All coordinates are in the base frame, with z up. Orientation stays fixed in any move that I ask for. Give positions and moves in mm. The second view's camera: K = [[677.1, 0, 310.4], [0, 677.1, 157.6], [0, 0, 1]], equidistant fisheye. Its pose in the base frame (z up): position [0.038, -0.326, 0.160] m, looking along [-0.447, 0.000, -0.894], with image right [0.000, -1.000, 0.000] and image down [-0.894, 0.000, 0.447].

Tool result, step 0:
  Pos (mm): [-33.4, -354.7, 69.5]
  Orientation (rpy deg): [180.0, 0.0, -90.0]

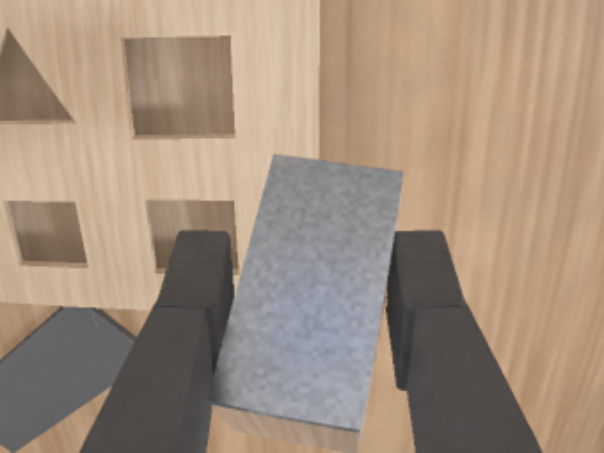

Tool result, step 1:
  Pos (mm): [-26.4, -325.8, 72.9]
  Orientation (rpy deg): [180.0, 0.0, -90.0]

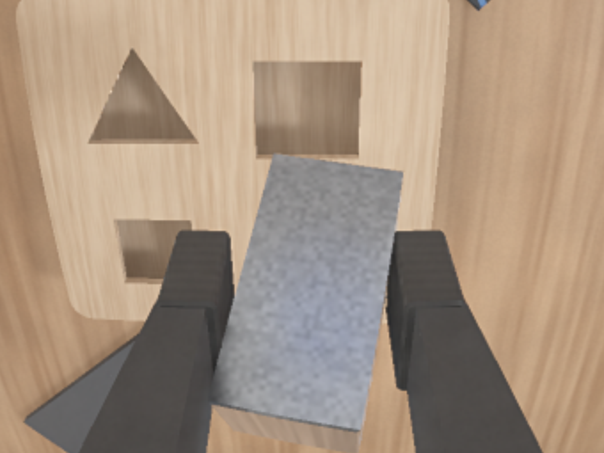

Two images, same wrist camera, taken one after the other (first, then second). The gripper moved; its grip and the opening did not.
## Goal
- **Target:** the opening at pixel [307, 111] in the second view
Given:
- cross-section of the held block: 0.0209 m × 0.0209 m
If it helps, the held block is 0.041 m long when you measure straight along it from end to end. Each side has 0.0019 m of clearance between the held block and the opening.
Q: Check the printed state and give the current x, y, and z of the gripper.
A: [-26.4, -325.8, 72.9]
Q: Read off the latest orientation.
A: [180.0, 0.0, -90.0]
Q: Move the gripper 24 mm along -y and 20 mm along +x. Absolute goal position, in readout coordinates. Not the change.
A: [-6.4, -349.8, 72.9]
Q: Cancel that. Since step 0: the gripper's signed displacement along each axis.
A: [7.0, 28.9, 3.4]
